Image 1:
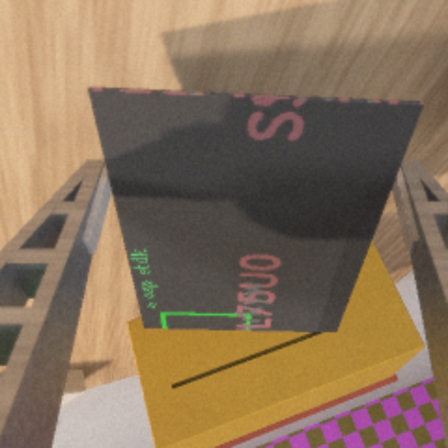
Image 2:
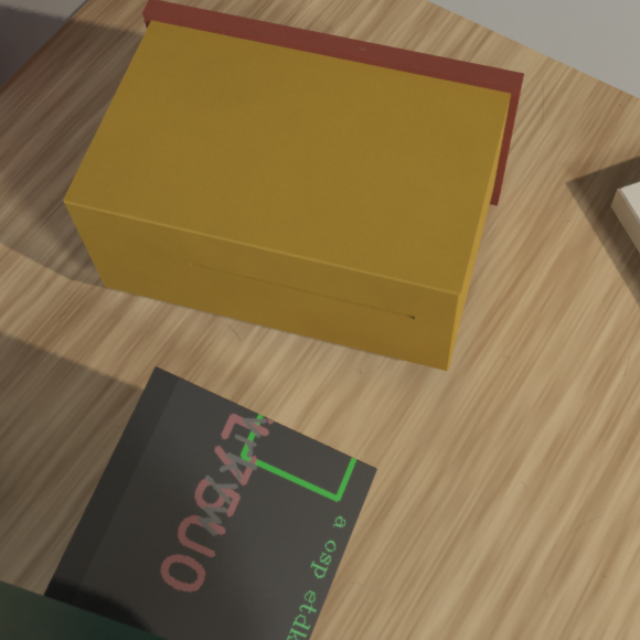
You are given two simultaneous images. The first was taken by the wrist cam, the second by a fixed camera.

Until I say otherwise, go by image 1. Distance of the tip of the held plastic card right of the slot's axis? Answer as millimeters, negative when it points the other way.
-2
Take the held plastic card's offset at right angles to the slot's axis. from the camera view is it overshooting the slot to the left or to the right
to the left
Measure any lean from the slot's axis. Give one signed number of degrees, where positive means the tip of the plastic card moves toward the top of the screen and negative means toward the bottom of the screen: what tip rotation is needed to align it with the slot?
11
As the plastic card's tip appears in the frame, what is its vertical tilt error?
Tip tilted down
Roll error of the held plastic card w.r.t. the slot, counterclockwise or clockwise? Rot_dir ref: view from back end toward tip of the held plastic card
Clockwise
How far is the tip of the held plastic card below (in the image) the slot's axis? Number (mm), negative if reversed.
-1
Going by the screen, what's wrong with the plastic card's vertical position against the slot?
It's high
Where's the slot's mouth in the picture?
(252, 357)
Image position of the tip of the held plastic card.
(241, 329)
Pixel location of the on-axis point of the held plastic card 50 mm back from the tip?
(248, 225)
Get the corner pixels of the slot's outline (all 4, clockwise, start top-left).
(173, 383), (325, 327), (327, 331), (174, 388)
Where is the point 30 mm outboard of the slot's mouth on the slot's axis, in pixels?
(249, 334)
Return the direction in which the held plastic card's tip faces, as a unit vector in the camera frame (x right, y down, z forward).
[-0.06, 0.66, 0.75]
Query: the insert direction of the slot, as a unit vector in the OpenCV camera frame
[0.01, 0.51, 0.86]
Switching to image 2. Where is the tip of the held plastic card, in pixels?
(267, 418)
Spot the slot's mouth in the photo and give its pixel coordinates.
(300, 290)
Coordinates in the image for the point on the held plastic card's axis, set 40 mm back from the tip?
(189, 596)
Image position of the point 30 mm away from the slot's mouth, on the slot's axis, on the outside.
(260, 408)
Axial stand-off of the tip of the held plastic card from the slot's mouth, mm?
31 mm
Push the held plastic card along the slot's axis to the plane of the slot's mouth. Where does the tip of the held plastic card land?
(308, 296)
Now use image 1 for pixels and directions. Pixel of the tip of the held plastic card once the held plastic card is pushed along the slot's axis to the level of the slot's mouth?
(245, 353)
